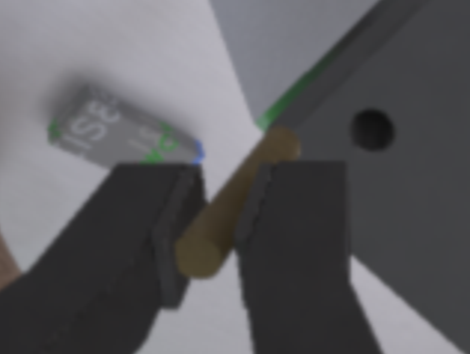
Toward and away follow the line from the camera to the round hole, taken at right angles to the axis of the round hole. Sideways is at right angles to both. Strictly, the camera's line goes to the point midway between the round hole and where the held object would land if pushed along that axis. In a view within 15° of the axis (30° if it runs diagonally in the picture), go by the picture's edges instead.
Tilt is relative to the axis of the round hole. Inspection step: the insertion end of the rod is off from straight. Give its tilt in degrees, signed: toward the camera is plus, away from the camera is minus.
5°
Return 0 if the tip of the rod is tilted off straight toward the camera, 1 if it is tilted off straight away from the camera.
0
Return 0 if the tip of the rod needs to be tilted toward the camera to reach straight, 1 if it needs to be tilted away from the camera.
1
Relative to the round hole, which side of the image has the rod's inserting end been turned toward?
Right
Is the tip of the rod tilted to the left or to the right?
The tip is tilted to the right.
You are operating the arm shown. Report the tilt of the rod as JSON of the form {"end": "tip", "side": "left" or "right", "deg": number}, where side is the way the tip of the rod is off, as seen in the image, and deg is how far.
{"end": "tip", "side": "right", "deg": 7}
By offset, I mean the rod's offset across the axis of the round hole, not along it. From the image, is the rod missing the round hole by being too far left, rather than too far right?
Yes
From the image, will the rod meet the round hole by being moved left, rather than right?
No
